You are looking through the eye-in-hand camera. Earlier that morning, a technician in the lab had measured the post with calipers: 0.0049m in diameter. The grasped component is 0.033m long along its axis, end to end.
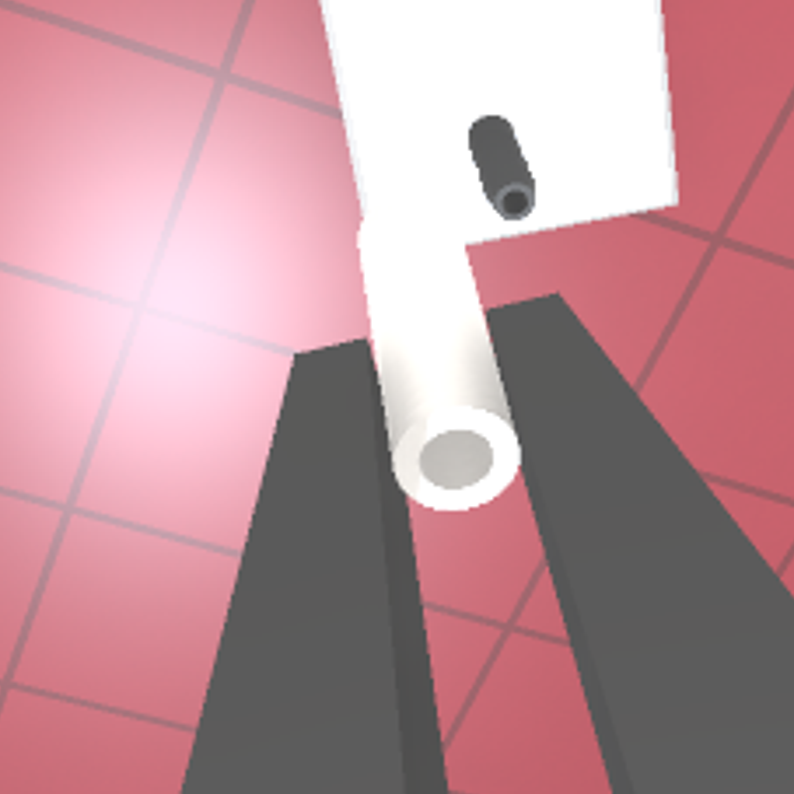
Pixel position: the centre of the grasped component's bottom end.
(408, 235)
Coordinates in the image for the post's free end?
(515, 202)
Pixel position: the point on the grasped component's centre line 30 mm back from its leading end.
(451, 436)
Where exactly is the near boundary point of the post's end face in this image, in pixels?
(509, 184)
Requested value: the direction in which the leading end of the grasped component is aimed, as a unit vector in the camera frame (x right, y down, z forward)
[-0.04, -0.52, 0.85]
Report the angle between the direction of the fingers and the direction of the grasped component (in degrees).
10°
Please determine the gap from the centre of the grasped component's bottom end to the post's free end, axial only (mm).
5.9 mm
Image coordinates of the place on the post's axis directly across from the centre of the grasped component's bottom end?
(525, 230)
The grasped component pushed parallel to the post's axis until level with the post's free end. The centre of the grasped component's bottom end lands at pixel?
(402, 207)
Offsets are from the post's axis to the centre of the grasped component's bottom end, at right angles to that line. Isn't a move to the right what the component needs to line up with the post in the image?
Yes
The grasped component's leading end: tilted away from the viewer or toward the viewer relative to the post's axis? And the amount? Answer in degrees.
toward, 3°
